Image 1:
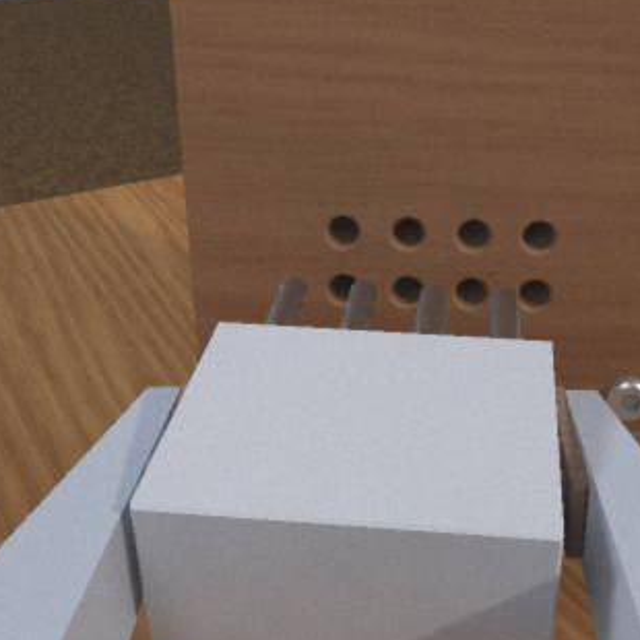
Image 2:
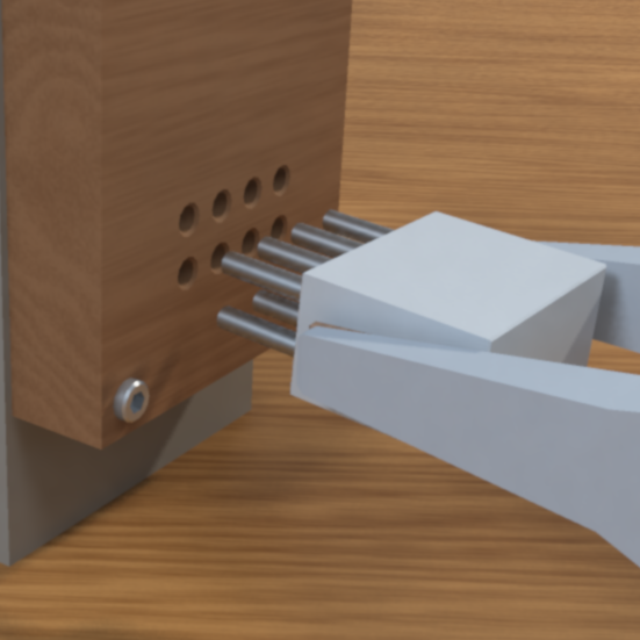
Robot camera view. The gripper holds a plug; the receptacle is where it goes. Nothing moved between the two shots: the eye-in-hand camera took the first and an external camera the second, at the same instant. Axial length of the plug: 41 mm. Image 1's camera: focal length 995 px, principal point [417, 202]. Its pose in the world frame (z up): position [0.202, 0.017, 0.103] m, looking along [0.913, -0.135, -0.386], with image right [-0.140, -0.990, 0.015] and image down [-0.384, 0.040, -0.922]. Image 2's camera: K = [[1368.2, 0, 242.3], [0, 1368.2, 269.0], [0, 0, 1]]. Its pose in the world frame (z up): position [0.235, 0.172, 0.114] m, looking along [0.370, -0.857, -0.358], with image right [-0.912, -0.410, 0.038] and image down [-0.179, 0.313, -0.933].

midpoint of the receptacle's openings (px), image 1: [439, 264]
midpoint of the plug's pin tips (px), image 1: [398, 323]
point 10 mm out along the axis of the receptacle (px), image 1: [439, 303]
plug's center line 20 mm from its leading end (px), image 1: [377, 434]
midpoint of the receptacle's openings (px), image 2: [236, 225]
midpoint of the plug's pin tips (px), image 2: [278, 266]
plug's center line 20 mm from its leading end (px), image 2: [399, 310]
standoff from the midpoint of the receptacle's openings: 10.3 mm
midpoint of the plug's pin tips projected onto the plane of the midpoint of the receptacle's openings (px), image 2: [218, 250]
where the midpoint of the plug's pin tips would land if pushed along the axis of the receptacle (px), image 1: [402, 282]
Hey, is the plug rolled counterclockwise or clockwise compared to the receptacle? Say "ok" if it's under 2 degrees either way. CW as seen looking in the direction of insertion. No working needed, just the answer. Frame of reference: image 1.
ok
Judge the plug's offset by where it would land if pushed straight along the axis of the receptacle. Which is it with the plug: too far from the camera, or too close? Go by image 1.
Too far from the camera, 2.8 mm.
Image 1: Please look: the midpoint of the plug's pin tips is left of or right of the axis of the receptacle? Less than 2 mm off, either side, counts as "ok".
left
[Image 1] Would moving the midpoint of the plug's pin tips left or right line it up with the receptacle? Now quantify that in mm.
4.5 mm right
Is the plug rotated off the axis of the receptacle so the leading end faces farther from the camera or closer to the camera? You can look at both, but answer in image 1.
closer
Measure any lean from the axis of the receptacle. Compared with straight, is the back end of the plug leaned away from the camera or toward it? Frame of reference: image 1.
Away from the camera
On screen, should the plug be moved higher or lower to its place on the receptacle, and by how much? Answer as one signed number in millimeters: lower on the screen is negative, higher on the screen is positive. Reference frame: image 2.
+4.2 mm
